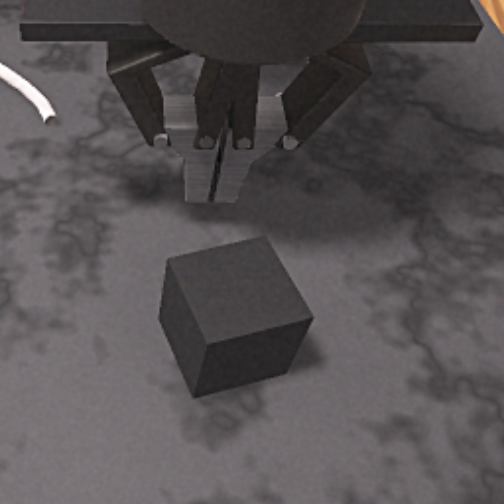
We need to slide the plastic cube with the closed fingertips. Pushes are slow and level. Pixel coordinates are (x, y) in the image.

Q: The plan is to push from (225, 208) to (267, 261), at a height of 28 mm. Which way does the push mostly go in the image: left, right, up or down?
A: down

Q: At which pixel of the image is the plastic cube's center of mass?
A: (228, 318)

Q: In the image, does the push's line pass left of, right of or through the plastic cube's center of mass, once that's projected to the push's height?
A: Right of it

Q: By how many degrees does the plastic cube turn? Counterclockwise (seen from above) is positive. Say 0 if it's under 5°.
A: -28
